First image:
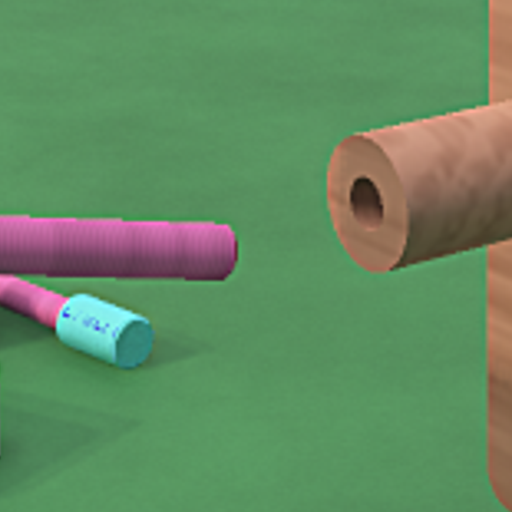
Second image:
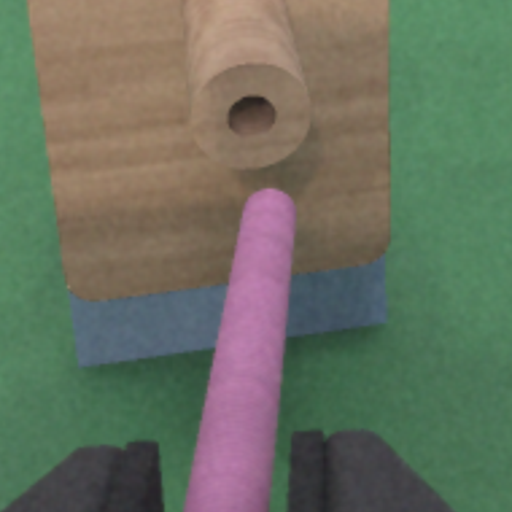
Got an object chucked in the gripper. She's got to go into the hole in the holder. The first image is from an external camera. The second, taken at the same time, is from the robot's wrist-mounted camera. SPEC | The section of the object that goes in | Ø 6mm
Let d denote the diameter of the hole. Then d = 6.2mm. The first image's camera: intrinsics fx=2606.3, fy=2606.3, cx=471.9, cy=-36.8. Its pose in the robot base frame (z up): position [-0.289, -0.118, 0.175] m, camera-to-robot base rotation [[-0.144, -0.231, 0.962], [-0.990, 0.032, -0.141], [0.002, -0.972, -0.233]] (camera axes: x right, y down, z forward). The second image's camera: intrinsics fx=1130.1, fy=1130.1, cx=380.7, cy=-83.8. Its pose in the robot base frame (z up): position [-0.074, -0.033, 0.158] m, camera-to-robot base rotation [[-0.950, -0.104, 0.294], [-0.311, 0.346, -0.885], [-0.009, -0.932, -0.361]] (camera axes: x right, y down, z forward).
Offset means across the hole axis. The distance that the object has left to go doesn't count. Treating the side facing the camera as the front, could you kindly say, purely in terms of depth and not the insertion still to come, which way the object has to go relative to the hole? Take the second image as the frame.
Toward the front
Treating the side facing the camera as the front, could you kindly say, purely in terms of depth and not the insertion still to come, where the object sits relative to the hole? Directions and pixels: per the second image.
Behind it
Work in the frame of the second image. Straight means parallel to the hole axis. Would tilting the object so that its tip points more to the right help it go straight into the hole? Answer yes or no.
no
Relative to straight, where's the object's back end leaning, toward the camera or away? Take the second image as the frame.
It's leaning toward the camera.
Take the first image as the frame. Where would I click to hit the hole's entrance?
(366, 204)
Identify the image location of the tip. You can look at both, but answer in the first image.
(228, 252)
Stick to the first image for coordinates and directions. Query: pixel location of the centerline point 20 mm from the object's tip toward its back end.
(50, 247)
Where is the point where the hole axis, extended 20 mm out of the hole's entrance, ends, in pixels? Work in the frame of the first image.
(211, 241)
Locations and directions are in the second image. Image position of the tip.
(270, 211)
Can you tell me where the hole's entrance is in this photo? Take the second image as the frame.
(251, 116)
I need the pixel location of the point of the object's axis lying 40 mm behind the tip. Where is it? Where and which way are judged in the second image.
(238, 430)
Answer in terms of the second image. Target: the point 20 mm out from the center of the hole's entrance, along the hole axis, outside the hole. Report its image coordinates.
(267, 210)
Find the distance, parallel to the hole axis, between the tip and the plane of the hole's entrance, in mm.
18.1 mm
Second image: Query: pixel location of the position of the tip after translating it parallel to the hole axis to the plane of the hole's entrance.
(255, 127)
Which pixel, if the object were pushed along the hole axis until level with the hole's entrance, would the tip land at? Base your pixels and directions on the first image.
(368, 218)
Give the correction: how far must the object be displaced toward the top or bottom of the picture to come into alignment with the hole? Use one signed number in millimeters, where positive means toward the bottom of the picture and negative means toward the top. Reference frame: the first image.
-1.6 mm
